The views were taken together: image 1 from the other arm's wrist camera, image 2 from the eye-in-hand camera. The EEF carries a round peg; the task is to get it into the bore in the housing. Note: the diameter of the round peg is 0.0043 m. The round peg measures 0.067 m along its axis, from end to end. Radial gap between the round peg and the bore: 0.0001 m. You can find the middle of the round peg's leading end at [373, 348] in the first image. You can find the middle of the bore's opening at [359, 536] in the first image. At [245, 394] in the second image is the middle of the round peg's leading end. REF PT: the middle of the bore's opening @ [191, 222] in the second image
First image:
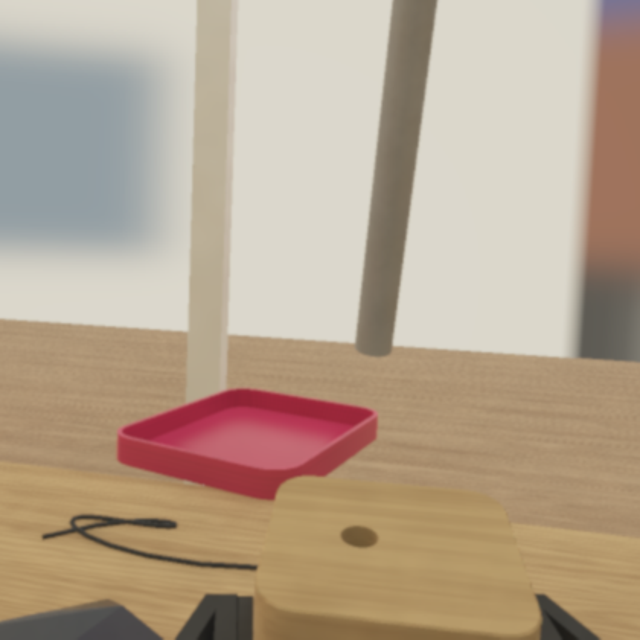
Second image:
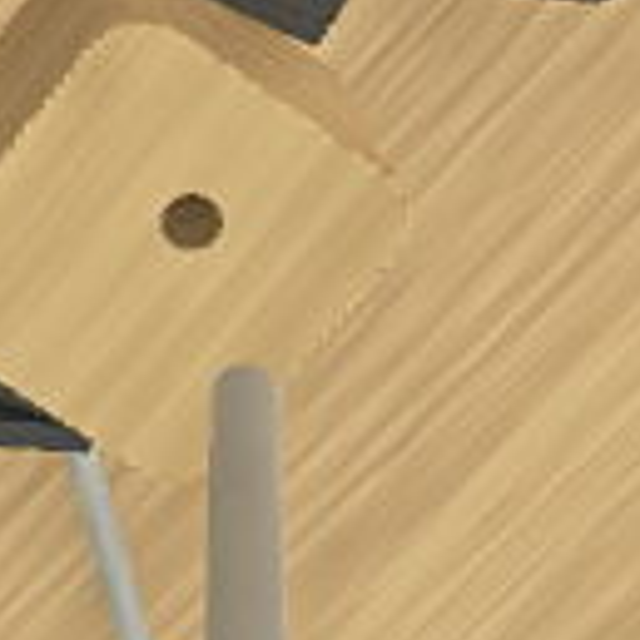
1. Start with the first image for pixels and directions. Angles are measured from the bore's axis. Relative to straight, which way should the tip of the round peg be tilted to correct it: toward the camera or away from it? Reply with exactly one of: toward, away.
toward
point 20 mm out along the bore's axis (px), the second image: [231, 351]
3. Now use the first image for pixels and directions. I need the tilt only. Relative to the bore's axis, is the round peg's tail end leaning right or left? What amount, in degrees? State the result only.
right, 3.8 degrees
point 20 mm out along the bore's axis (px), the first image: [366, 381]
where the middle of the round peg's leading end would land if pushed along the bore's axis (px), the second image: [195, 235]
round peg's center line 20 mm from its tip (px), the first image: [393, 178]
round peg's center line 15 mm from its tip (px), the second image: [245, 513]
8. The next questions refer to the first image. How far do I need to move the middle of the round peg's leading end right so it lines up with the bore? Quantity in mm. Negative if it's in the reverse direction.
-1
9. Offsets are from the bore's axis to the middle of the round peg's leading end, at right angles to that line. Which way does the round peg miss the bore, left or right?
right
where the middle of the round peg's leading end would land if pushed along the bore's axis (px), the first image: [364, 532]
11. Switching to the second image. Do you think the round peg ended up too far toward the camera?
No
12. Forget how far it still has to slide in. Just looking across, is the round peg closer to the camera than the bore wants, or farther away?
farther away
